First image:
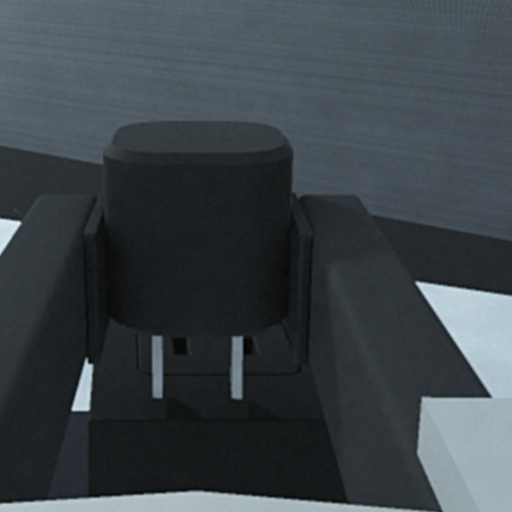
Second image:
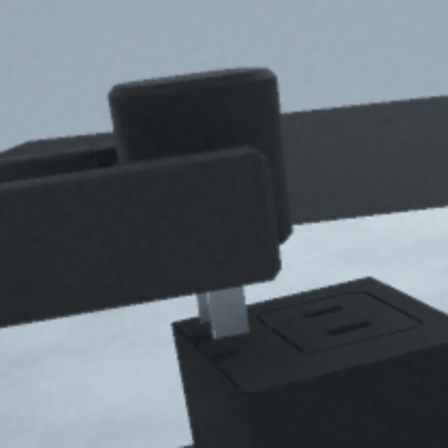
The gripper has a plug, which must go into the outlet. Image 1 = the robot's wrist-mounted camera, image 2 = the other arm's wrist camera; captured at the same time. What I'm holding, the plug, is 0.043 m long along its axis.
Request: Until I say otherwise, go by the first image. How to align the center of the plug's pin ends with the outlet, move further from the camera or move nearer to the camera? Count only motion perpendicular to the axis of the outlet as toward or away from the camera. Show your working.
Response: The first image: bottom at (197, 390), outlet at (214, 345)
The second image: bottom at (224, 328), outlet at (335, 319)
Let g be the gap along the axis, d the offset away from the first image's camera, and s the offset to the right in the first image
s ≈ -2.7 mm
In the first image it looks -7.6 mm out along the axis: 0.89 g + 0.45 d = -7.6
In the second image it looks -20.5 mm across the axis (right is positive): 0.97 d + 0.25 s = -20.5
Solving: g = 1.8 mm, d = -20.4 mm
Answer: Further

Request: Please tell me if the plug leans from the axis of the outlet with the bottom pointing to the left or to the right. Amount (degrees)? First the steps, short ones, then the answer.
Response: Bottom at (197, 390)
30 mm back along its center line: (197, 215)
If it were straight, that would be at (203, 217)
The difference has a component of 6.5 px to the left
At about 6.49 px/mm, that's 6.5 / 6.49 = 1.0 mm
Its tail end leans asin(1.0 / 30) = 2° that way, so its bottom points to the right
Answer: 2° right

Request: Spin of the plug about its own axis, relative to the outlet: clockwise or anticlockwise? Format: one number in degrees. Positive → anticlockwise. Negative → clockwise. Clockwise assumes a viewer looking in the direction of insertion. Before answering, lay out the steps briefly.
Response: Across its bottom, its midline runs from (153, 390) to (240, 391)
Matched to the outlet, that would run from (153, 392) to (240, 389)
So it's rolled about 5° clockwise
Answer: -5

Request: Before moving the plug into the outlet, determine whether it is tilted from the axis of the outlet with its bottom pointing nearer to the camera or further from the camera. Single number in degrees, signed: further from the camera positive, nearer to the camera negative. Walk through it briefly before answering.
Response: If it were straight, the plug would be seen about 61° from end-on
It's seen about 62° from end-on
Its tail end leans 62 - 61 = 1° further from the camera, so its bottom points nearer to the camera
Answer: -1
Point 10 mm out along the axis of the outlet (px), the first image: (217, 295)
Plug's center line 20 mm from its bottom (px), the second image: (208, 216)
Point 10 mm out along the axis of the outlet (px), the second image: (329, 265)
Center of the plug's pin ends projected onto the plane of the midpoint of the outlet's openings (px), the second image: (225, 337)
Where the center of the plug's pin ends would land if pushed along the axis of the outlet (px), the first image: (196, 400)
